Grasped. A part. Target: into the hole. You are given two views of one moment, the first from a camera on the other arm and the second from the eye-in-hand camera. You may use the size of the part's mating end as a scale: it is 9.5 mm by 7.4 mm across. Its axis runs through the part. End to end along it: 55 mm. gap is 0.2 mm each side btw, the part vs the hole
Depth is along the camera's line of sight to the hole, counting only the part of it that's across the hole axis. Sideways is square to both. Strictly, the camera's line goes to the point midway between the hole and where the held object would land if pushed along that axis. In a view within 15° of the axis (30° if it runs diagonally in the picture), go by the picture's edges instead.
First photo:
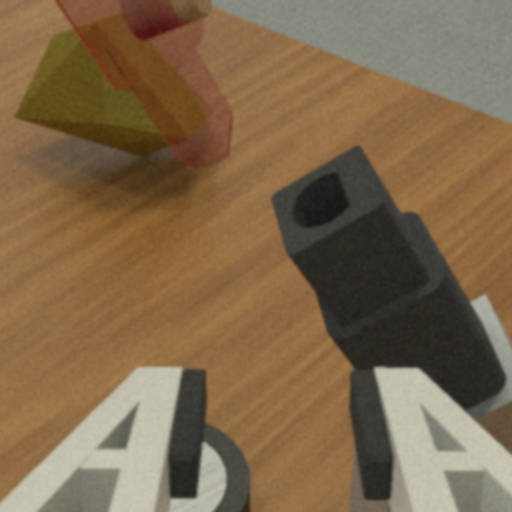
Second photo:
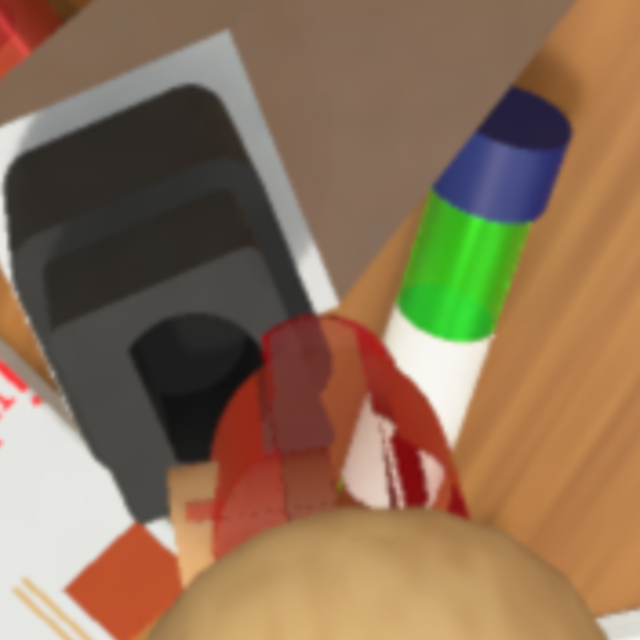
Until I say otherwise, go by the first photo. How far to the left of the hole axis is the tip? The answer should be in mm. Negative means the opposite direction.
7.4
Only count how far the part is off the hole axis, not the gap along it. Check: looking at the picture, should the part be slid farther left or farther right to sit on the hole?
Farther right
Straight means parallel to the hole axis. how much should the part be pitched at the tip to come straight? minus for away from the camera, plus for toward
+2°
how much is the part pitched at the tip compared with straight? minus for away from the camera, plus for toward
-2°
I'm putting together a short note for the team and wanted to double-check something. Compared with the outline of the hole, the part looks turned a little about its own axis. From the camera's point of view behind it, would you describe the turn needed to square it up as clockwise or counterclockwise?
Counterclockwise
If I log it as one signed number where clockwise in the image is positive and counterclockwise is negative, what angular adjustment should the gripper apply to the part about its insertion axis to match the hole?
-15°
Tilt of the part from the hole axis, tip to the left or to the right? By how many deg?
Left, 4°
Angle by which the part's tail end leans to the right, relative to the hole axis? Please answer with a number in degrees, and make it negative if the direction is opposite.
4
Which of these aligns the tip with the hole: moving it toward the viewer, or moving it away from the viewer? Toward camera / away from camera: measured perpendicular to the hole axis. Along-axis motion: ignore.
Away
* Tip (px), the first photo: [213, 143]
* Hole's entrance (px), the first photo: [324, 199]
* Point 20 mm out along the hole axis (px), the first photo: [248, 85]
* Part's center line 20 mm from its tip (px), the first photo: [130, 7]
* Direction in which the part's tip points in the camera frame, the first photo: [0.42, 0.55, 0.72]
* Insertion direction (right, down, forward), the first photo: [0.49, 0.54, 0.68]
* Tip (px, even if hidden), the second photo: [317, 389]
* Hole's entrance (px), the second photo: [195, 389]
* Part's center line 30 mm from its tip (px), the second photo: [350, 590]
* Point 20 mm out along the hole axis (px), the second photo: [227, 497]
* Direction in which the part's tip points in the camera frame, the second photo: [-0.06, -0.45, 0.89]
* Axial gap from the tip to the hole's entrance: 17.4 mm
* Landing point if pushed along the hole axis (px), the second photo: [281, 305]
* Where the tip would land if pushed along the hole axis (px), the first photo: [282, 238]
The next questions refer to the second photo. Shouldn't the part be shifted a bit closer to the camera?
No
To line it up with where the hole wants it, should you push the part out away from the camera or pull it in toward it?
Push out
